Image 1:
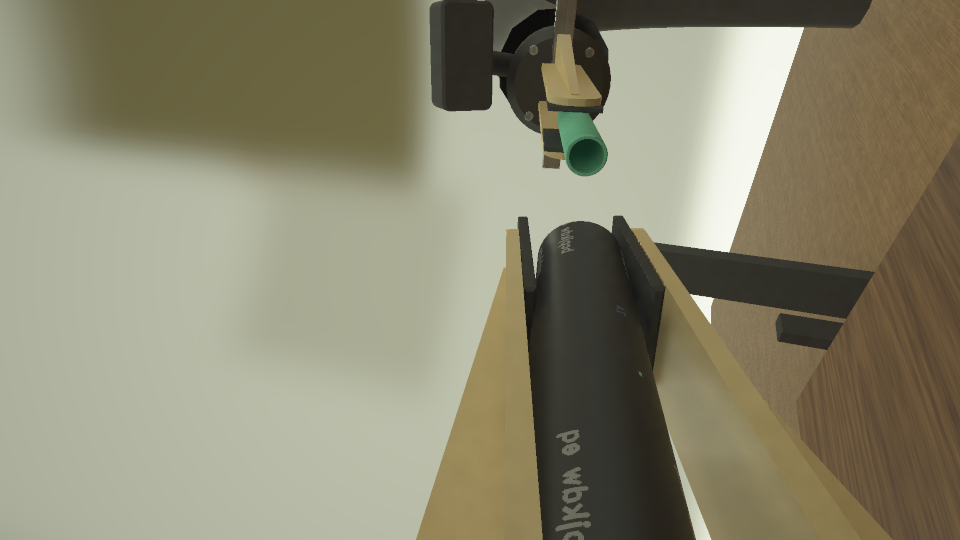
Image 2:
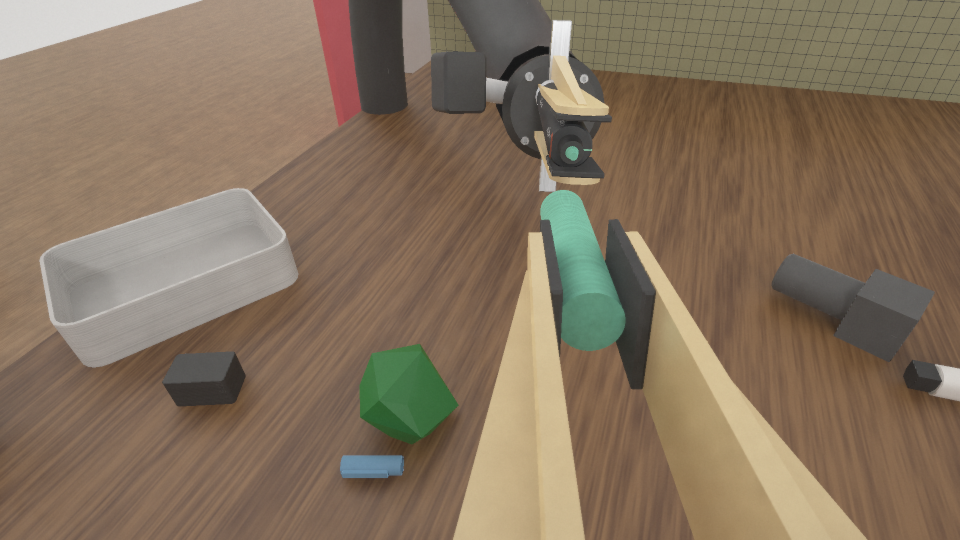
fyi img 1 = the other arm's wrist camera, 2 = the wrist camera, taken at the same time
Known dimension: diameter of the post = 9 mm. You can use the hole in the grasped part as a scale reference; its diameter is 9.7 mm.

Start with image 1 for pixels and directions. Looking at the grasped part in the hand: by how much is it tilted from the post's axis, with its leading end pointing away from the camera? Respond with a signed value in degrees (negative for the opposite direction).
1

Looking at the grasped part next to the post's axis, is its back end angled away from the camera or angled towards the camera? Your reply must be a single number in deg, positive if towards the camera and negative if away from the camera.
1
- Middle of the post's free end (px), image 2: [573, 156]
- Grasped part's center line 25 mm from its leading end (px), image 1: [579, 136]
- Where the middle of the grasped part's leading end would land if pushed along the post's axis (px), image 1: [595, 204]
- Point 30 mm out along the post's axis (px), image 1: [574, 192]
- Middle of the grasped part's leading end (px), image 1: [586, 156]
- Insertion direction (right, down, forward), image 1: [-0.14, 0.44, -0.89]
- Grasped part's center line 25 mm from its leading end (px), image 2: [571, 247]

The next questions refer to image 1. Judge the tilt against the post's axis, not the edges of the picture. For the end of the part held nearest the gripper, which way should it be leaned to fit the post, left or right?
right
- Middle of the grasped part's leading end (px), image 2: [561, 210]
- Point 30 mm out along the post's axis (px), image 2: [584, 186]
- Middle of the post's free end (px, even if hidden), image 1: [577, 235]
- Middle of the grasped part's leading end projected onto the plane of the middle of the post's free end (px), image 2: [551, 165]

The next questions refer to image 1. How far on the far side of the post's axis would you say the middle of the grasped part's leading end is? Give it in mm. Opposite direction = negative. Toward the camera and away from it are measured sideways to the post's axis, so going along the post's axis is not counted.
-6

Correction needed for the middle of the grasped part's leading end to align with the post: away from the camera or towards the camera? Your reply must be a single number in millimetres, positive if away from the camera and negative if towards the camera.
6
